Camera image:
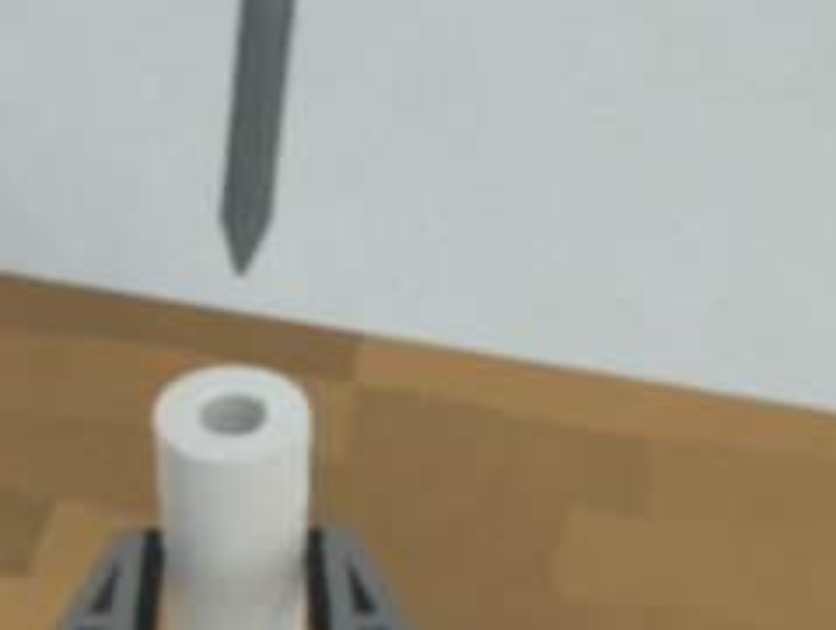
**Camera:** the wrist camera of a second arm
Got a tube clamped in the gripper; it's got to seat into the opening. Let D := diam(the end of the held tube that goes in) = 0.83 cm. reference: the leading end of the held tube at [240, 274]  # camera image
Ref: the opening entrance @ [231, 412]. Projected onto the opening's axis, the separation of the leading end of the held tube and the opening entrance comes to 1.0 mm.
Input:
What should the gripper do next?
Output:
Swing the tube's back end 7 degrees to the left and 18 degrees toward the viewer, pivoting on its tip. Move the tube 1 mm to the left and 32 mm toward the viewer. Then guide it straight in.
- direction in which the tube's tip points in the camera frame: [-0.11, 0.90, 0.43]
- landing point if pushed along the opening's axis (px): [240, 280]
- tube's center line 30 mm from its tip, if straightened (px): [237, 77]
